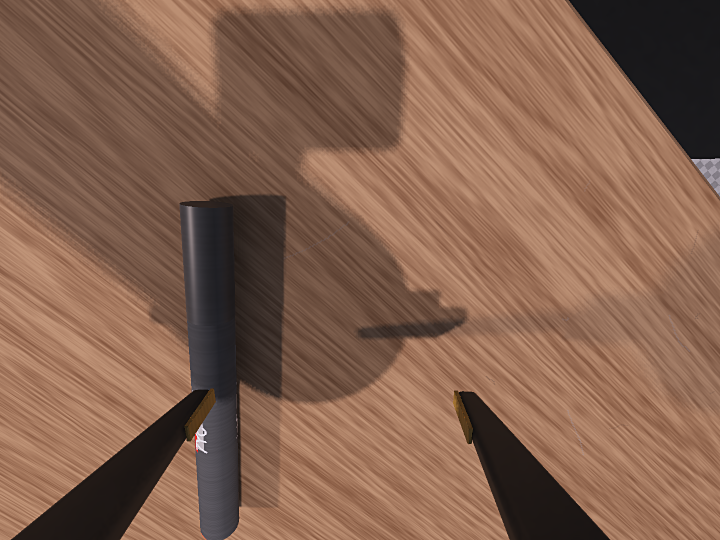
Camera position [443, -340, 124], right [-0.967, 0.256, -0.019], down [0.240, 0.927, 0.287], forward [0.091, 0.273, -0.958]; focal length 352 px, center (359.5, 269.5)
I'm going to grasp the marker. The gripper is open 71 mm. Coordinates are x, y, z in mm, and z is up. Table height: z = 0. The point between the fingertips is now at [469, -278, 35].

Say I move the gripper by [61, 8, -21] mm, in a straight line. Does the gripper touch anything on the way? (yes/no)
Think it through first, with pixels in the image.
Path of the gripper's tip: [333, 395] to [188, 412]
Height above the table: 35 mm to 14 mm
Nothing is in the way.
Answer: no

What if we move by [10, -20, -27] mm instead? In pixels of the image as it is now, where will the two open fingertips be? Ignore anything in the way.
[200, 306] and [398, 307]

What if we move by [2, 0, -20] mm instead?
[233, 361] and [434, 362]

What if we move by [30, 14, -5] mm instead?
[153, 437] and [367, 439]

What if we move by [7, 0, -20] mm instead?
[219, 363] and [419, 364]

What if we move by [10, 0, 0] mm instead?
[184, 401] and [420, 403]

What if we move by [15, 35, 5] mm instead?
[204, 505] and [429, 508]
